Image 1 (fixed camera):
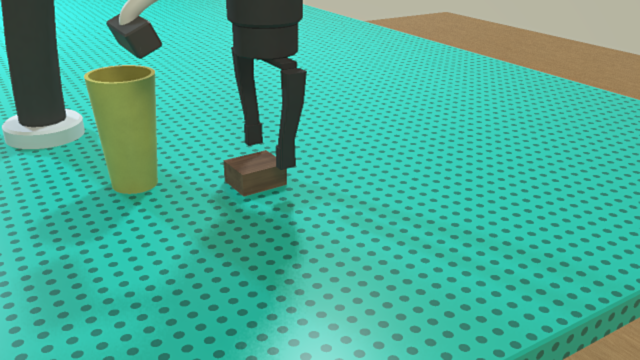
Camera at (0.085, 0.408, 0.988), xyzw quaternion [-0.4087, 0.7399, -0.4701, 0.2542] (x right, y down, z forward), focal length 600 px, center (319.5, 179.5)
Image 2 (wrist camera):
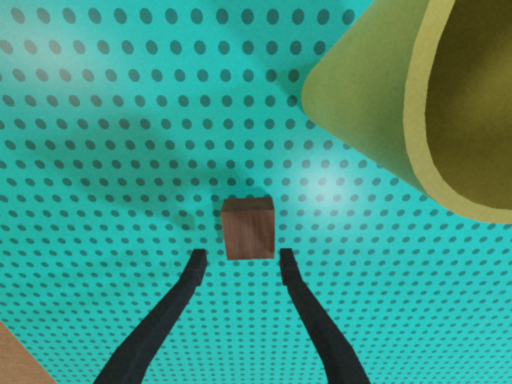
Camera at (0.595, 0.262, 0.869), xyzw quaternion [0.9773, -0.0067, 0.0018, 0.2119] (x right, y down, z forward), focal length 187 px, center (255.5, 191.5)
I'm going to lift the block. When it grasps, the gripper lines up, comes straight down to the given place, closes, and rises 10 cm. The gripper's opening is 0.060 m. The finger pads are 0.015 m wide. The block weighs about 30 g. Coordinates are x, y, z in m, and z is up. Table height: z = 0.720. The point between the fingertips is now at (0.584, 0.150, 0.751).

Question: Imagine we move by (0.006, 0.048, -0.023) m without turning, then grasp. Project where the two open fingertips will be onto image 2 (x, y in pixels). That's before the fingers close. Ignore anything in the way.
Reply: (214, 192) and (286, 191)

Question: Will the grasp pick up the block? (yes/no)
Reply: no
